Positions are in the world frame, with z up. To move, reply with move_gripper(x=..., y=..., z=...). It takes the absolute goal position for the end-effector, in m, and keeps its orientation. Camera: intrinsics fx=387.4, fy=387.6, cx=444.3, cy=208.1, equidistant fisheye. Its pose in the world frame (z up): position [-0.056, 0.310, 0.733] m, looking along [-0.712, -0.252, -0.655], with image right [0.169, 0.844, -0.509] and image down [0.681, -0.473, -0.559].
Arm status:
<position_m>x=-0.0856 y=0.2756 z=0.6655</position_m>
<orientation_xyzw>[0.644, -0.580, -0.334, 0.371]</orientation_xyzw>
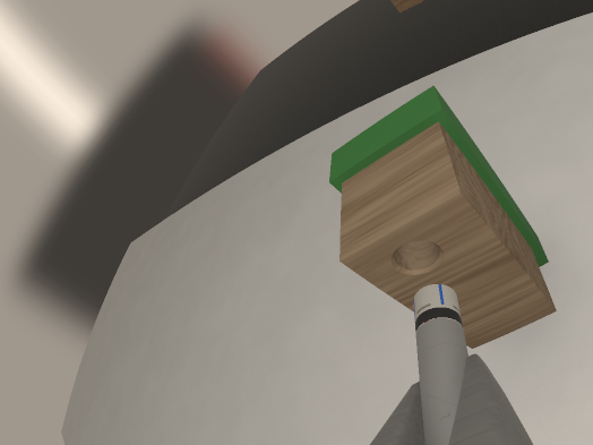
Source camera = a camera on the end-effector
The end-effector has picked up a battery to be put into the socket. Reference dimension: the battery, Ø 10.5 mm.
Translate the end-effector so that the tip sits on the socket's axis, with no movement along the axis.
move_gripper(x=-0.0856, y=0.2735, z=0.6671)
